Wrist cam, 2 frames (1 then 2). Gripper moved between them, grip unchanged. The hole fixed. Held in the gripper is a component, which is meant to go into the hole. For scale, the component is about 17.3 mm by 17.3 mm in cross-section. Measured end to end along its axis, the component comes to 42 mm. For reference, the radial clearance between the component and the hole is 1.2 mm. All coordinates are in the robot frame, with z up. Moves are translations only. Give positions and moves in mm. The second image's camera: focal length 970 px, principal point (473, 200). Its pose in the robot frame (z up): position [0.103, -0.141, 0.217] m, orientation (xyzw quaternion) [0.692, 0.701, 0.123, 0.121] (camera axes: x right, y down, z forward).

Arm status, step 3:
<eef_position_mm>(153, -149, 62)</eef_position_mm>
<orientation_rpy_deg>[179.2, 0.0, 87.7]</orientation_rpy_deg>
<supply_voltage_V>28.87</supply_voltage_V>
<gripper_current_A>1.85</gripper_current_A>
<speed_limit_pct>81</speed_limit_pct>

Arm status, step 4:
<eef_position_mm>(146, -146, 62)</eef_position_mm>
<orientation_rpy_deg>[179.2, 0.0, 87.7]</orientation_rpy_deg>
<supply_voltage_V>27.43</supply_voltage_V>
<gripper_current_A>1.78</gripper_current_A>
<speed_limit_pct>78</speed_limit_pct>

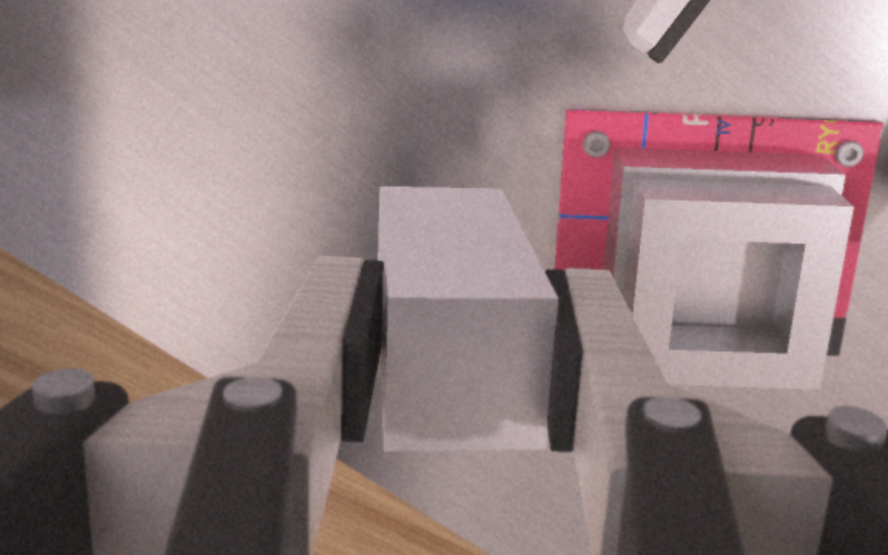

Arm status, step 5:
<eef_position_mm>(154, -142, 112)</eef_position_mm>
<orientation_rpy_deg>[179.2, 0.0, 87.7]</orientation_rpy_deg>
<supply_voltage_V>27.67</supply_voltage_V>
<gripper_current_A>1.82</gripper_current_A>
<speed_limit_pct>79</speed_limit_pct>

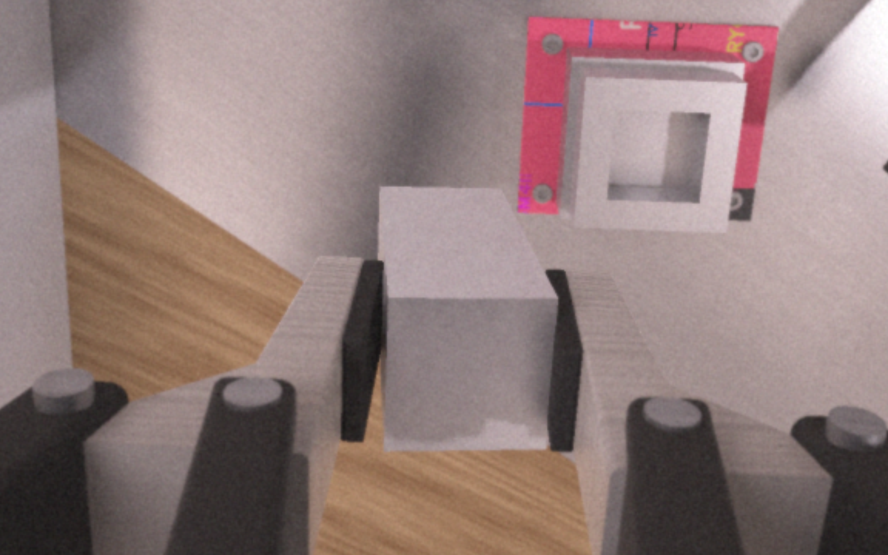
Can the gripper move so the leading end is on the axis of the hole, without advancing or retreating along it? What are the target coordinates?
(160, -98, 112)
